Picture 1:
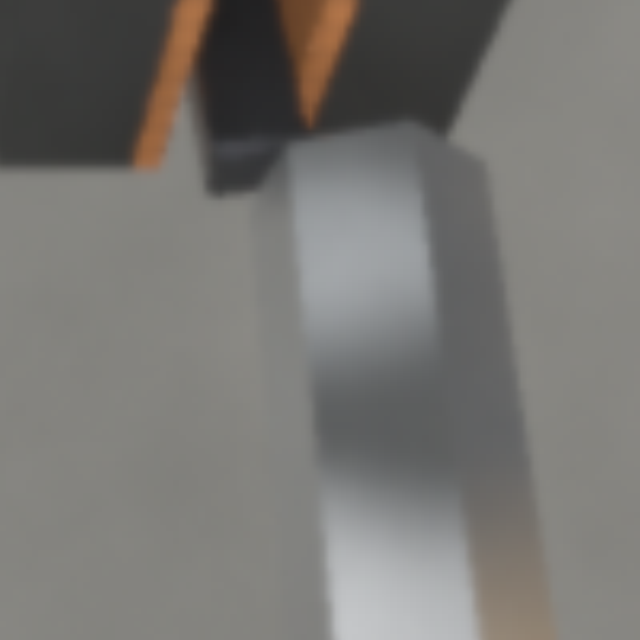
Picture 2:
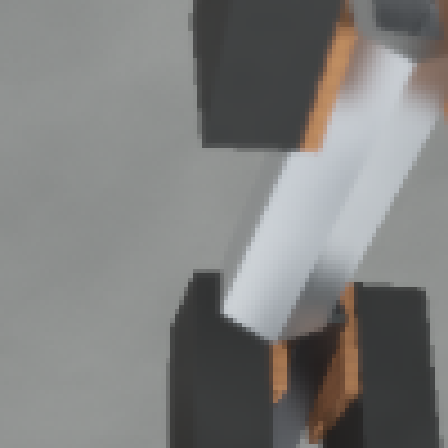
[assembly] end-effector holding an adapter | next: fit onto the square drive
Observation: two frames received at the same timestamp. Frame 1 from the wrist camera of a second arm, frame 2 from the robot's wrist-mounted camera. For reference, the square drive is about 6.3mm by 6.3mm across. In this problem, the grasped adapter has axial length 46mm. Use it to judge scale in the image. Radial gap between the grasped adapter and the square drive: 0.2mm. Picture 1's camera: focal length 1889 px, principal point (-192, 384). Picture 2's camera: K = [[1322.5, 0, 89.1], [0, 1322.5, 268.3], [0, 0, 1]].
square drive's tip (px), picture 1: (258, 172)
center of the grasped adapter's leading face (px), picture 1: (364, 179)
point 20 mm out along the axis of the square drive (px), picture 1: (317, 454)
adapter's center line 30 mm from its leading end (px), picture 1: (415, 626)
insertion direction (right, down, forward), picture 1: [-0.08, -0.90, 0.43]
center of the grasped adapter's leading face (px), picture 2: (271, 297)
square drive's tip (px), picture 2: (319, 299)
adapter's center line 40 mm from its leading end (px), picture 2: (385, 56)
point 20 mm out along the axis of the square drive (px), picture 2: (357, 193)
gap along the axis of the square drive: 1 mm
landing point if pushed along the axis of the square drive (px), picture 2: (269, 303)
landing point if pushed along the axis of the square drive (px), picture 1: (359, 161)
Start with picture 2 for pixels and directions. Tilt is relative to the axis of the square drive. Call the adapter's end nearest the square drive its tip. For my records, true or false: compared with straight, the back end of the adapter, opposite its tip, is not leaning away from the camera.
False
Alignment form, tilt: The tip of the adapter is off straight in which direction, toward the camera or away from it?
The tip is off straight by 3° toward the camera.
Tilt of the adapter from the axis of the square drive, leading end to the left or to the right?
left
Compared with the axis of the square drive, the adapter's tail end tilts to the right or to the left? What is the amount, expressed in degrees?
right, 5°
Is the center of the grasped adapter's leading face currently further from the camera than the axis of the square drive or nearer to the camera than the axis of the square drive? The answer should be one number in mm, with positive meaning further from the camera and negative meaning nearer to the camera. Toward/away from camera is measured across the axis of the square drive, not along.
-3
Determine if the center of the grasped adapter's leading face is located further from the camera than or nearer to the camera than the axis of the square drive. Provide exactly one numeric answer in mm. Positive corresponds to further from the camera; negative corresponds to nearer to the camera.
-3
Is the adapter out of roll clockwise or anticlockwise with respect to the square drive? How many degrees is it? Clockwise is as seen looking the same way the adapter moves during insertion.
clockwise, 14°
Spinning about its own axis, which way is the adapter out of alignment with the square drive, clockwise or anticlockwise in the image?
It's out clockwise.
